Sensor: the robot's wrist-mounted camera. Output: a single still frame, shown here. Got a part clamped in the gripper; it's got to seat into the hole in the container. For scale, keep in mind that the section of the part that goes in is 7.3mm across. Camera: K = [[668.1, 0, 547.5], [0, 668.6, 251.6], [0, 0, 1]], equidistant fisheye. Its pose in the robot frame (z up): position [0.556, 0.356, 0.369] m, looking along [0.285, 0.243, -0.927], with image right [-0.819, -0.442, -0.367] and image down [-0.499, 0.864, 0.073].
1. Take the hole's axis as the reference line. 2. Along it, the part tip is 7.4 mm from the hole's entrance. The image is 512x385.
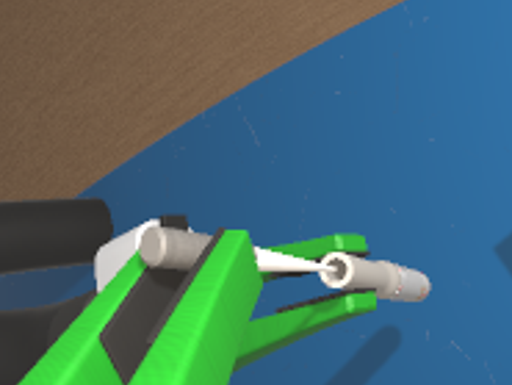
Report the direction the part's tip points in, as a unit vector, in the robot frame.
[0.08, 0.22, -0.97]

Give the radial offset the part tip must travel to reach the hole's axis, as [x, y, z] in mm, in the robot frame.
[1.9, 0.6, 0.7]

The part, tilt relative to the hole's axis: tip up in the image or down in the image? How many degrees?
Up, 3°

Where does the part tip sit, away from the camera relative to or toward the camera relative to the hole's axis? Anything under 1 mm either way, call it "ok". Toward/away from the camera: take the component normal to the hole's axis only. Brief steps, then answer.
Tip at [334, 269], hole at [336, 269]
Gap along the axis ≈ 7.4 mm
Pushed straight in, it lands at [341, 270]
Its miss has a component of 5.4 px toward the camera
Scale that way ≈ 2.63 px/mm
Offset = 5.4 / 2.63 = 2.1 mm
So: Toward

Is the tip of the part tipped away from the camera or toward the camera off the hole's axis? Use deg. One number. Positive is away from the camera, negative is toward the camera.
-10

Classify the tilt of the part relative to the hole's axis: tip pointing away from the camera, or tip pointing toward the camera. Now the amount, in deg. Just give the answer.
Toward, 10°

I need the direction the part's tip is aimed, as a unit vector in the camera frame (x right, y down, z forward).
[0.19, 0.08, 0.98]

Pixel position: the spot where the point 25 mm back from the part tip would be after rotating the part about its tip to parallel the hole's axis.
[309, 263]
